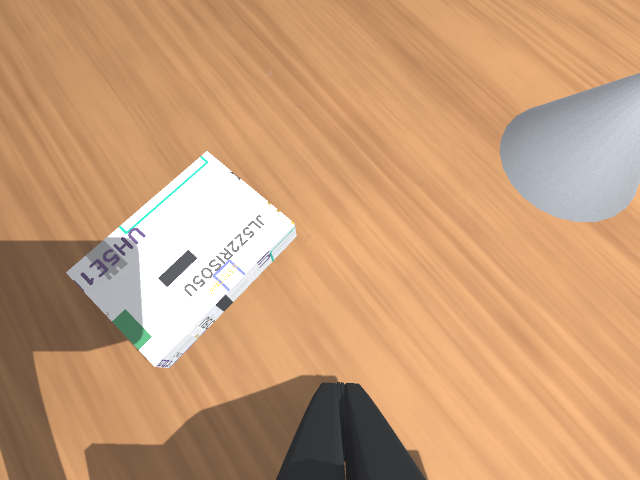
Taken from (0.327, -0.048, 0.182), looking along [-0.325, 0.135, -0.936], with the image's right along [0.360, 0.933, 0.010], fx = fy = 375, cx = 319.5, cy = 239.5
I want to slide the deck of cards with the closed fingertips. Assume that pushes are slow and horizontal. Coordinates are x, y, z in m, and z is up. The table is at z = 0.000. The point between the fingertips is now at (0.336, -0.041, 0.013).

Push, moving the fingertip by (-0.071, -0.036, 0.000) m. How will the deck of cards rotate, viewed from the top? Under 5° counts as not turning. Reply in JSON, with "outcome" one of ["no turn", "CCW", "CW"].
{"outcome": "no turn"}
